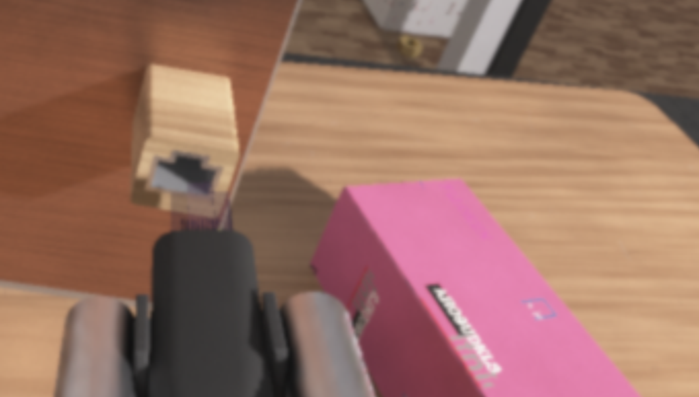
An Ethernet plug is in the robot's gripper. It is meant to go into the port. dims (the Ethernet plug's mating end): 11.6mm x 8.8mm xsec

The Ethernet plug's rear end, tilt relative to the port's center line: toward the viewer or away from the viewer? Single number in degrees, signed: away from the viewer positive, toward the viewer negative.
-6.5

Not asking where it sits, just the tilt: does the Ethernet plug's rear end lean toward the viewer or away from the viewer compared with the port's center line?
Toward

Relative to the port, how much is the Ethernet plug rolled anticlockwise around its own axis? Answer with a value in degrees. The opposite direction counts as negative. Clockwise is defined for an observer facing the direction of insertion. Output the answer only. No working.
13.6

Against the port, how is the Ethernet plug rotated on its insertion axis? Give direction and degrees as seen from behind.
Anticlockwise 13.6°
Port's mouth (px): (183, 178)
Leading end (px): (199, 204)
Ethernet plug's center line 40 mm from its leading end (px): (208, 365)
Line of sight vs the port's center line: 42.7 deg
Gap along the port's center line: 7.4 mm
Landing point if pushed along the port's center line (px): (197, 178)
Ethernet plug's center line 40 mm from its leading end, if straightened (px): (211, 385)
